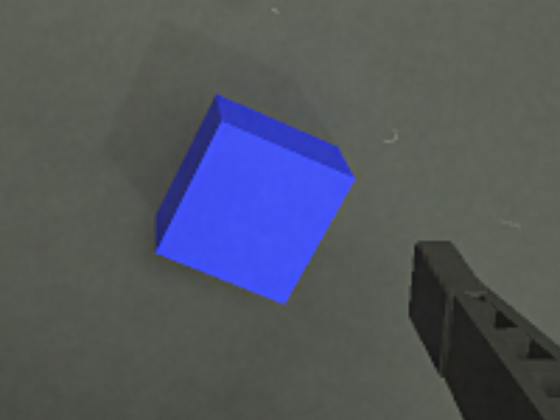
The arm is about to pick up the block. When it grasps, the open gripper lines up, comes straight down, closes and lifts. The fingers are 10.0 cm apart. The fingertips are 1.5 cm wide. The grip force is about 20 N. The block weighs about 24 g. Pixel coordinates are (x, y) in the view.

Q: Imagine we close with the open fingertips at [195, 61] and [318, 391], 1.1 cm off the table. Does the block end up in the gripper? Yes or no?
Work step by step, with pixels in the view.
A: Way in: clear.
The fingers overlap it by 1.0 cm from their tips.
Width at the pads: 5.0 cm
Once gripped, the pads press on it head-on.
Weight: about 24 g
Center of mass: [249, 197], 0.1 cm horizontally from the middle of where it's gripped
The pads can hold that.
Answer: Yes
